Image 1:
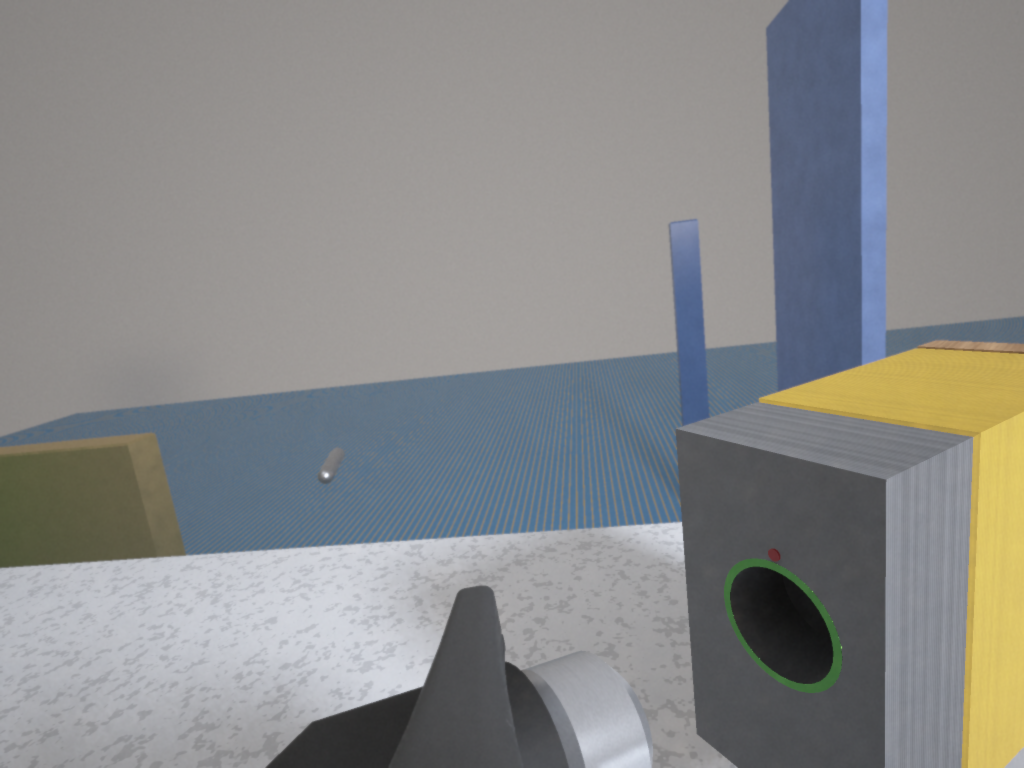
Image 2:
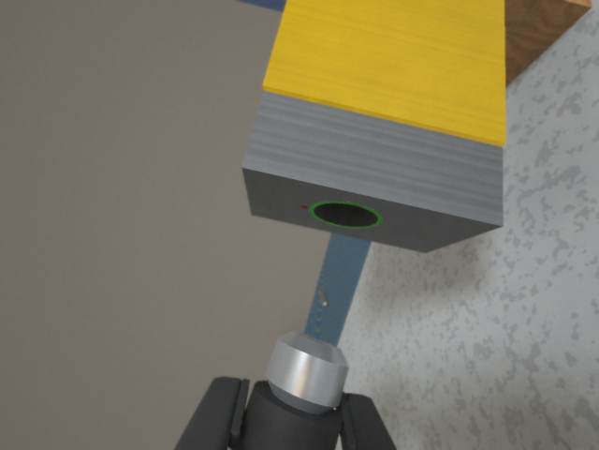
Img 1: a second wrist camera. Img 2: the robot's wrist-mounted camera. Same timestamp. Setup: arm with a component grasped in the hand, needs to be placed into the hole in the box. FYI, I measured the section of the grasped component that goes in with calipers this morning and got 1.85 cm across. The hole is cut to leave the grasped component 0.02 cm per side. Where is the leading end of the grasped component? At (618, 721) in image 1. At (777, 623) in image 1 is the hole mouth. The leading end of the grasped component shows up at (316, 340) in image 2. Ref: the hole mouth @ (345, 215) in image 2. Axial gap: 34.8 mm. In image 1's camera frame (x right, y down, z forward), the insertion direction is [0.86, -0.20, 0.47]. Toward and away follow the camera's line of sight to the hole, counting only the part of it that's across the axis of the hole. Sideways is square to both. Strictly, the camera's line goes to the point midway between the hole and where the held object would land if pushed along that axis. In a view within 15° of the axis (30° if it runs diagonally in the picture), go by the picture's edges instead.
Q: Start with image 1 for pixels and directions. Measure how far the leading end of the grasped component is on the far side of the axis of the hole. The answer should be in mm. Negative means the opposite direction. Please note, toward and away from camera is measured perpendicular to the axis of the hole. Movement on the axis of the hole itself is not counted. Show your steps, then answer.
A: Image 1: tip at (618, 721), hole at (777, 623)
Image 2: tip at (316, 340), hole at (345, 215)
Let g be the gap along the axis, d the offset away from image 1's camera, and s the offset downward in image 1
s ≈ 0.1 mm
In image 1 it looks 23.7 mm out along the axis: 0.75 g + 0.66 d = 23.7
In image 2 it looks -2.0 mm across the axis (right is positive): 0.59 d + 0.81 s = -2.0
Solving: g = 34.7 mm, d = -3.5 mm
Answer: -3.5

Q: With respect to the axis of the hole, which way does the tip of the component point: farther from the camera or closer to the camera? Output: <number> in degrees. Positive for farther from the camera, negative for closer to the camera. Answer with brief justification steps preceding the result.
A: If it were straight, the component would be seen about 64° from end-on
It's seen about 59° from end-on
Its back end leans 64 - 59 = 5° closer to the camera, so its tip points farther from the camera
Answer: 5

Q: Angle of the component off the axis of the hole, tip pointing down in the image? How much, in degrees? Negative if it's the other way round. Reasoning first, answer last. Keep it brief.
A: Tip at (618, 721)
10 mm back along its center line: (552, 748)
If it were straight, that would be at (553, 759)
The difference has a component of 10.1 px up in the image
At about 9.6 px/mm, that's 10.1 / 9.6 = 1.1 mm
Its back end leans asin(1.1 / 10) = 6° that way, so its tip points down in the image
Answer: 6
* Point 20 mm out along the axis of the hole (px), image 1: (687, 678)
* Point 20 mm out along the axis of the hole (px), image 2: (334, 284)
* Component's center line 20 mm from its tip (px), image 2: (289, 428)
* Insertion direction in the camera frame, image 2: [0.19, -0.94, 0.29]
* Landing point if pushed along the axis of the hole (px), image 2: (338, 211)
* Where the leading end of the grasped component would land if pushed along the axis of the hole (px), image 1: (791, 616)
